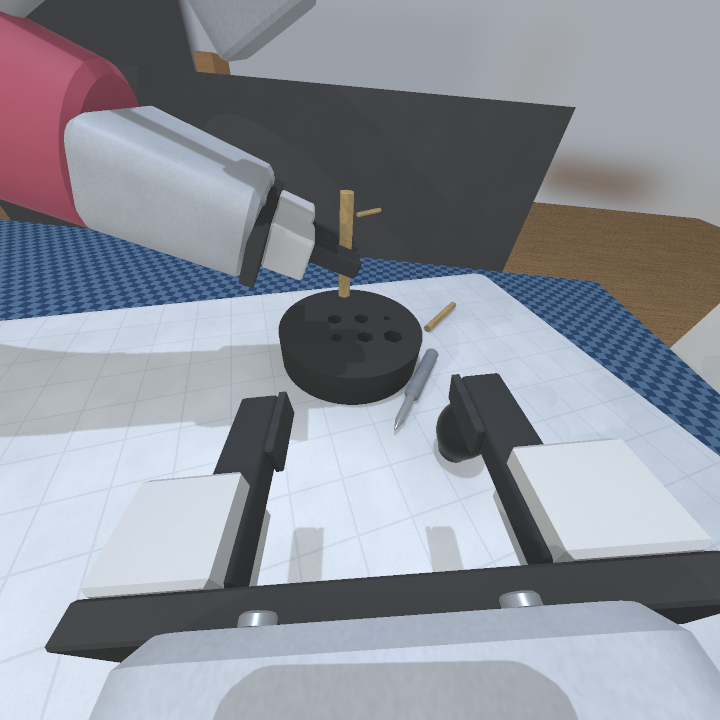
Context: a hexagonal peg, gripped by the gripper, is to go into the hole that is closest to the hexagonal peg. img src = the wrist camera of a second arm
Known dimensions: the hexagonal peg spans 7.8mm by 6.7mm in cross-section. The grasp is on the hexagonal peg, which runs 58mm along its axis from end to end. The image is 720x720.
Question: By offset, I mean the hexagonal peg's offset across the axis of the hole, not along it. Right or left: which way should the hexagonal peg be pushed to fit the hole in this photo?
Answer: It should be pushed to the left.
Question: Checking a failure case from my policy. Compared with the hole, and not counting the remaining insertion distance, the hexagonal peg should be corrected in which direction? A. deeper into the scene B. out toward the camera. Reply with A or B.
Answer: A
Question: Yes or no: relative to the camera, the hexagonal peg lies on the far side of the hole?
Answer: No
